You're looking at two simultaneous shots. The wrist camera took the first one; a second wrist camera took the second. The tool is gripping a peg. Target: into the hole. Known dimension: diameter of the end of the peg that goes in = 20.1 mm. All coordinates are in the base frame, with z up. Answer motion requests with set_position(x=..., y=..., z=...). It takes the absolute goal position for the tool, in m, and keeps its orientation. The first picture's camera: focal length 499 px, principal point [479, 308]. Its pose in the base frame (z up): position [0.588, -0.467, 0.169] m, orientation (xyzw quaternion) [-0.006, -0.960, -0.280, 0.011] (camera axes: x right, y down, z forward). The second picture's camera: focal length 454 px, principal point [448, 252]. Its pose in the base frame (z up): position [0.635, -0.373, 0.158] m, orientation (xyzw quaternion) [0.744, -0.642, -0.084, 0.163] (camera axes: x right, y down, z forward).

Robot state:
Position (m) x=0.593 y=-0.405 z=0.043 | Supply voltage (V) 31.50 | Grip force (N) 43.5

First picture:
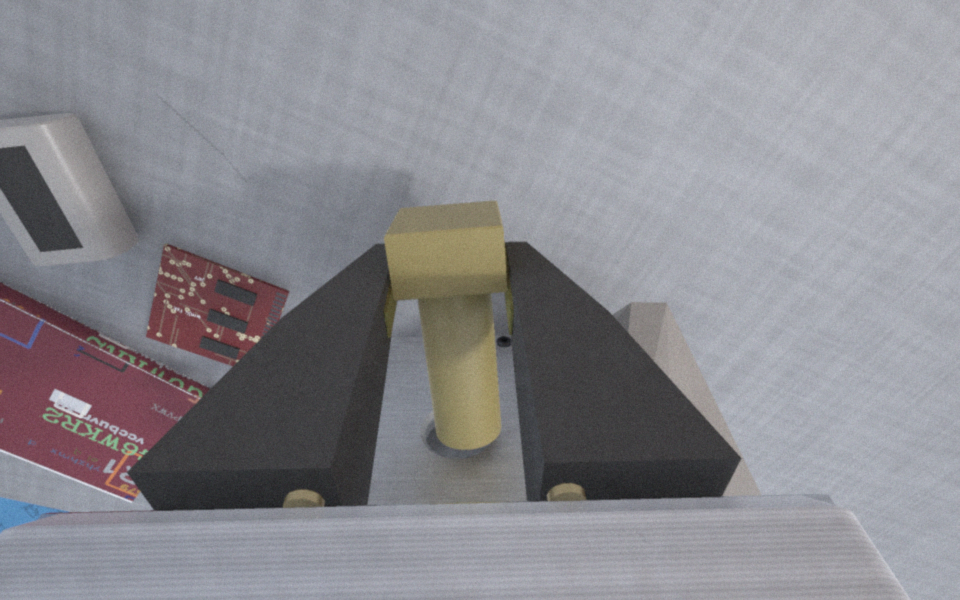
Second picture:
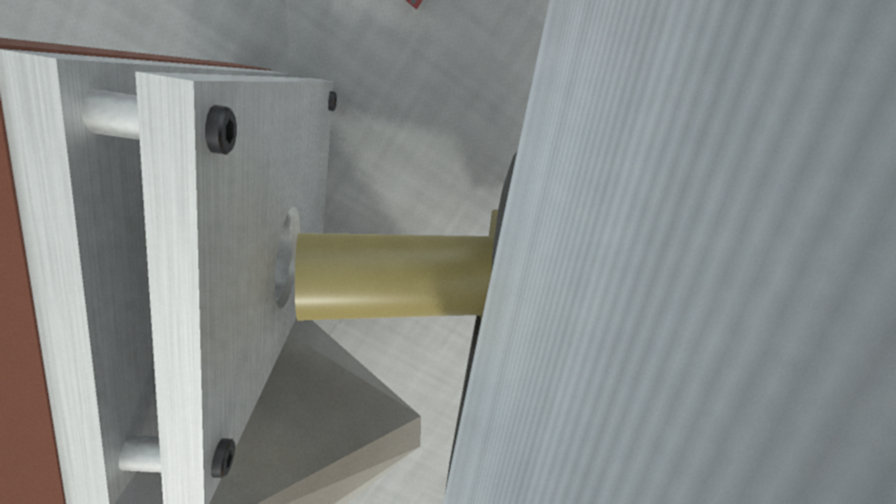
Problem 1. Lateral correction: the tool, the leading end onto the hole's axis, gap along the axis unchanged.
set_position(x=0.596, y=-0.405, z=0.041)

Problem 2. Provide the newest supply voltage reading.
31.50 V
